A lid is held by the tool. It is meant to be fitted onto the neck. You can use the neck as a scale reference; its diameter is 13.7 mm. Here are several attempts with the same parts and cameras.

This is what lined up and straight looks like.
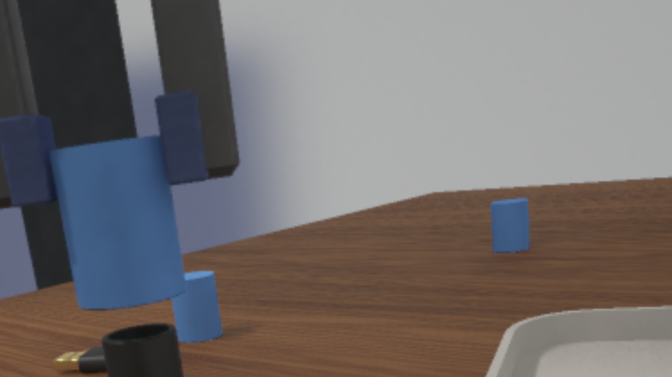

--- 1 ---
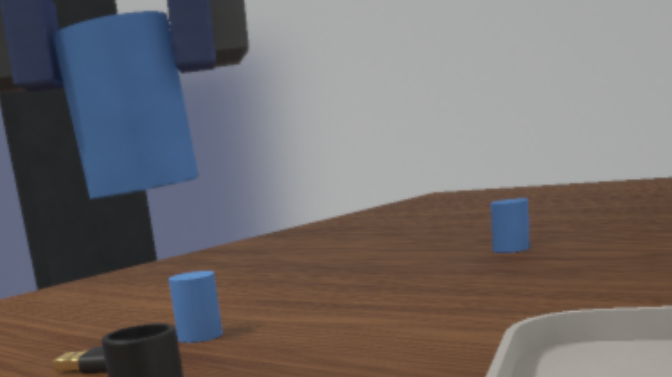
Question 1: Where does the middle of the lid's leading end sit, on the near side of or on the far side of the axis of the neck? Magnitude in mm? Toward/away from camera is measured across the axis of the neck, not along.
2.0 mm to the far side
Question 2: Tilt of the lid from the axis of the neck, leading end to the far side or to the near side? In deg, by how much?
1 degree to the near side
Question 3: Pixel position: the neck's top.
(138, 332)
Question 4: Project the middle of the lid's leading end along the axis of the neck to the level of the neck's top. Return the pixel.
(166, 325)
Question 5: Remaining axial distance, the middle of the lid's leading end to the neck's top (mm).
24.8 mm

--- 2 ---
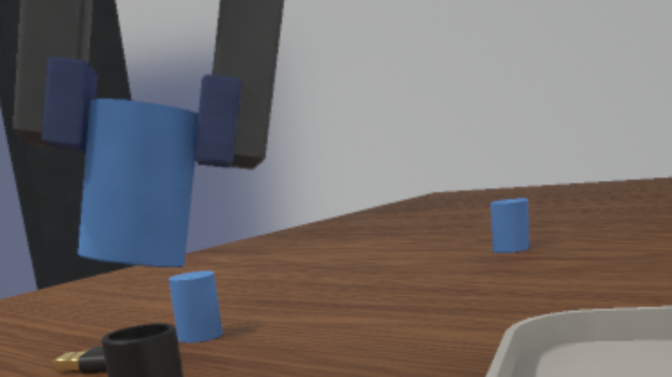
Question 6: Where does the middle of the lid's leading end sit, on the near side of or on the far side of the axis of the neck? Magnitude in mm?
5.4 mm to the far side
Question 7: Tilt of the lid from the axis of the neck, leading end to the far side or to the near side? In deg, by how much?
2 degrees to the near side
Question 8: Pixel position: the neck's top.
(138, 332)
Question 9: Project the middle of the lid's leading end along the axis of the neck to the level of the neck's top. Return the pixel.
(142, 325)
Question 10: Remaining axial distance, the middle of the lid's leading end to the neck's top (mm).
12.3 mm

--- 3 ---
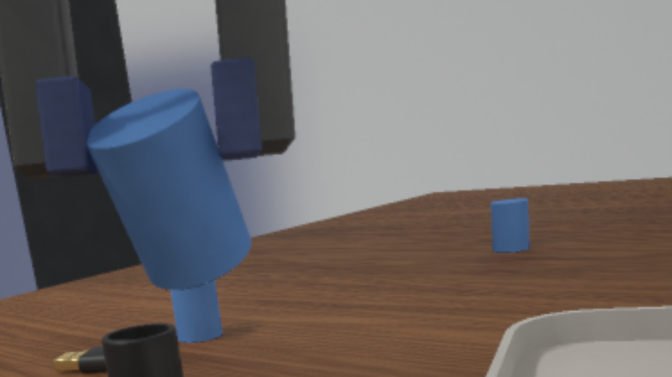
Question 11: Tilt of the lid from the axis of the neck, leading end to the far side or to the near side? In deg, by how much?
20 degrees to the far side
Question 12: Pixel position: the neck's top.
(138, 332)
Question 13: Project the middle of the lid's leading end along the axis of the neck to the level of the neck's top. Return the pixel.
(208, 321)
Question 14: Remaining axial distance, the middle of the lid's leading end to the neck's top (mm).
11.6 mm

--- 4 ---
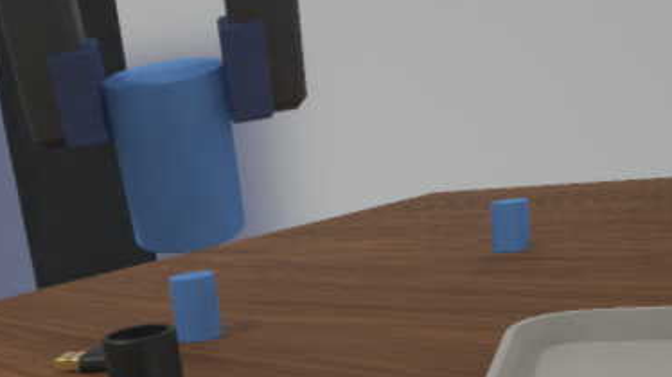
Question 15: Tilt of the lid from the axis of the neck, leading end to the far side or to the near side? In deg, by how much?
15 degrees to the far side
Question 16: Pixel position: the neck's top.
(138, 332)
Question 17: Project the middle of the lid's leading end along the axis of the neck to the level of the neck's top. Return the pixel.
(204, 322)
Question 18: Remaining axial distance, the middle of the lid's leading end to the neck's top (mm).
16.5 mm

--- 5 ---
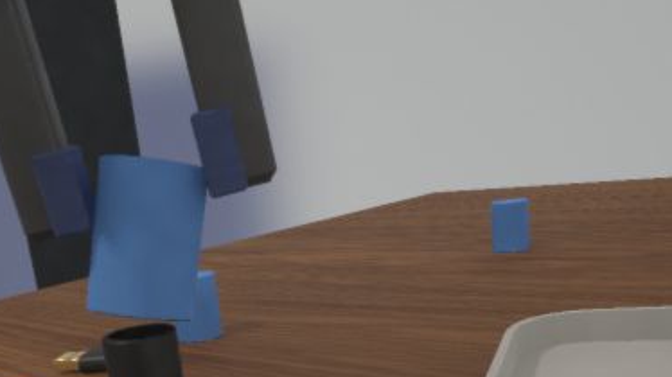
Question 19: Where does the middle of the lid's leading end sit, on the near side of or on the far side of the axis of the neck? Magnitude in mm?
2.1 mm to the far side
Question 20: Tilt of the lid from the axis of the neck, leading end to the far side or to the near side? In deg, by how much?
6 degrees to the near side
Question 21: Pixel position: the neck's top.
(138, 332)
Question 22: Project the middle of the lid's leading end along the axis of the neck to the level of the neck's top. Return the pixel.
(142, 329)
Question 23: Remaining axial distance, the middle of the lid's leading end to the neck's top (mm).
2.8 mm
